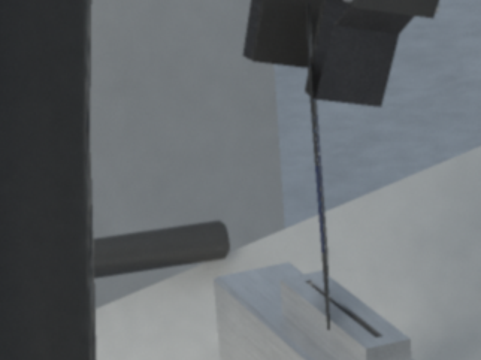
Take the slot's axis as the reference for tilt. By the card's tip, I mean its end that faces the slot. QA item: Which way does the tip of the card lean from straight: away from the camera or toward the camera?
The tip leans 6° away from the camera.

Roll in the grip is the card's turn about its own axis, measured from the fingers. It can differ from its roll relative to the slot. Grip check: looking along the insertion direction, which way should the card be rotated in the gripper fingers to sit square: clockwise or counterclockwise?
Counterclockwise

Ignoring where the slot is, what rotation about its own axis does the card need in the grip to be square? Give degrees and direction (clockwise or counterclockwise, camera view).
23° counterclockwise

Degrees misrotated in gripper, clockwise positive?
+23°

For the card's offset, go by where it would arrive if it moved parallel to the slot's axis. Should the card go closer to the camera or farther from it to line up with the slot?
Closer

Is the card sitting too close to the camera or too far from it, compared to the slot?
Too far

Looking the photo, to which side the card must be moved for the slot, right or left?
Right

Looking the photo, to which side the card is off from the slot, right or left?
Left

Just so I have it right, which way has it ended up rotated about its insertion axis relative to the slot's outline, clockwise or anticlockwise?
Clockwise

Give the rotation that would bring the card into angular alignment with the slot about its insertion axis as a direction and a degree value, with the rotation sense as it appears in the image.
anticlockwise 23 deg

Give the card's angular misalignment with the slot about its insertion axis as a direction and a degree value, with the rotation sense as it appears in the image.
clockwise 23 deg
